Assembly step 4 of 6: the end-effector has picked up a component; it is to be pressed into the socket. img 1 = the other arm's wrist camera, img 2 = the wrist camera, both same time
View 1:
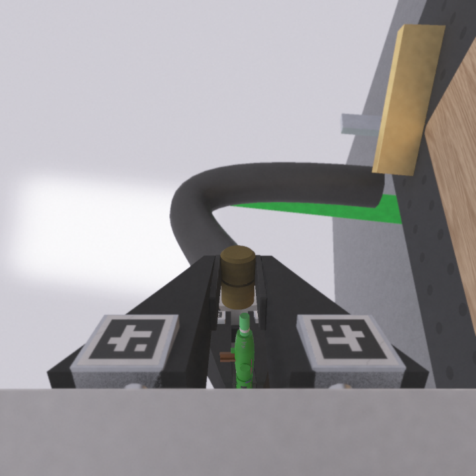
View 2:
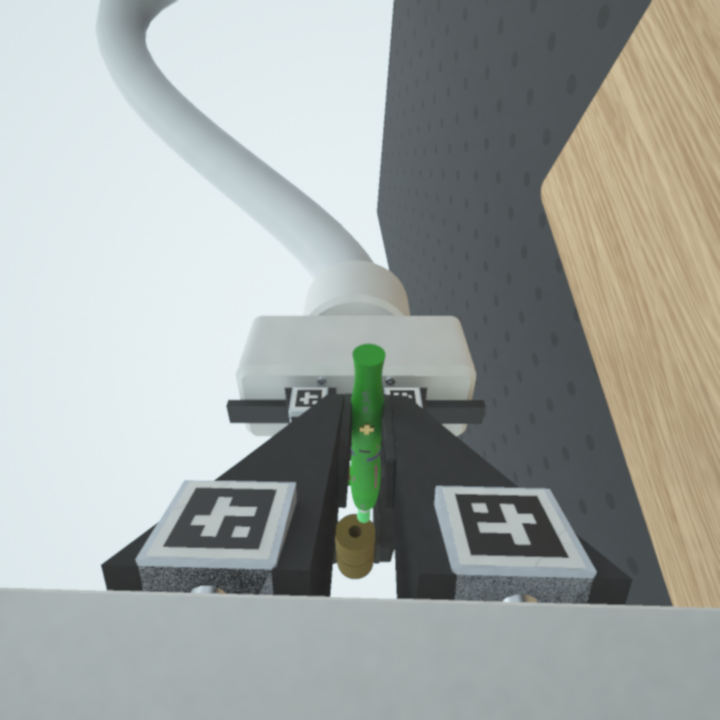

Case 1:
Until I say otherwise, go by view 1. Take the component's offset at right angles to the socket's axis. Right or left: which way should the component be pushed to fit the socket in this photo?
It should be pushed to the left.
